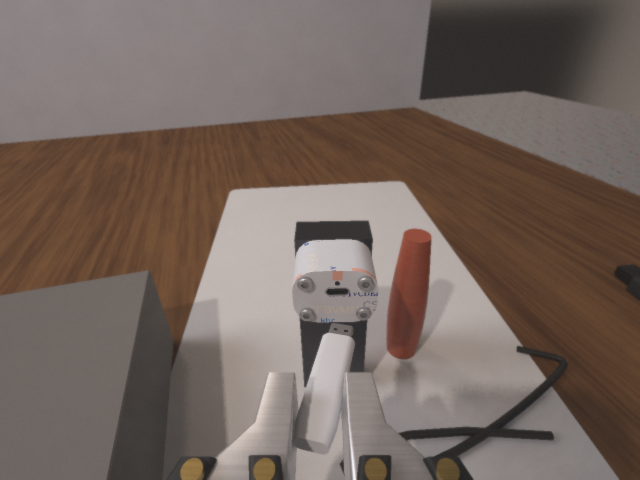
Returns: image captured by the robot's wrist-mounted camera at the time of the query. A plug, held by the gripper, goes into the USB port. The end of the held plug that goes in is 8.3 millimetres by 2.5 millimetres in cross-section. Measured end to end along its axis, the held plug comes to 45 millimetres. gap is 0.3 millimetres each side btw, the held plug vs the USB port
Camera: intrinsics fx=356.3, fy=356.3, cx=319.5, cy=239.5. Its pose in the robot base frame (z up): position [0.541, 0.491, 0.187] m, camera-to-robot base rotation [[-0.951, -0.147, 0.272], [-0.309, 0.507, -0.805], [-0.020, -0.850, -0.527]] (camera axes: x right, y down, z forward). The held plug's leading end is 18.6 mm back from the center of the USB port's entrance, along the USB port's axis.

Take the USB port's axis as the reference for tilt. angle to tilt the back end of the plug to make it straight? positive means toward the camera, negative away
-5°
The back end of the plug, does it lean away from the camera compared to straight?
No
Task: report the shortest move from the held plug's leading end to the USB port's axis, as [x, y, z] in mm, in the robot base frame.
[1.1, 0.3, 0.6]
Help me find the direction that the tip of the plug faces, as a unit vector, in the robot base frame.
[0.08, -0.99, -0.08]
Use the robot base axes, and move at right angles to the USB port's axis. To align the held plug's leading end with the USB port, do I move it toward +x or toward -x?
+x
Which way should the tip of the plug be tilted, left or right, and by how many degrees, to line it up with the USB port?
Left, 13 degrees
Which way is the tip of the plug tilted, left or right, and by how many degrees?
Right, 13 degrees
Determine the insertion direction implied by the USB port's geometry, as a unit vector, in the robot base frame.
[0.31, -0.95, 0.00]
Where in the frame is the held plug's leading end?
(342, 326)
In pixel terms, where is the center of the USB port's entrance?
(337, 291)
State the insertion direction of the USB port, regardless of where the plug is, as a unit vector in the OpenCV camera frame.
[0.00, -0.53, 0.85]
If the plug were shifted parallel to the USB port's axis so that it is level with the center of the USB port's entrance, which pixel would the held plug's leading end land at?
(340, 292)
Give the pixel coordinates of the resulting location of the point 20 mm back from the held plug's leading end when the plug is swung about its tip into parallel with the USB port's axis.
(345, 373)
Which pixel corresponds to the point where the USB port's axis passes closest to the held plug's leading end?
(339, 325)
